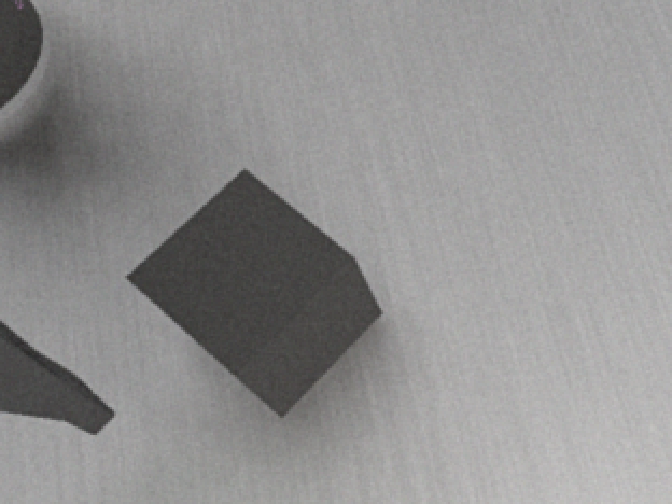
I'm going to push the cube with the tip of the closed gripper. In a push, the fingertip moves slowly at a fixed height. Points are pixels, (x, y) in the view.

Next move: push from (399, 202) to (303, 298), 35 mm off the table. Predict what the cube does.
It slides, and turns clockwise by about 15° (seen from above).
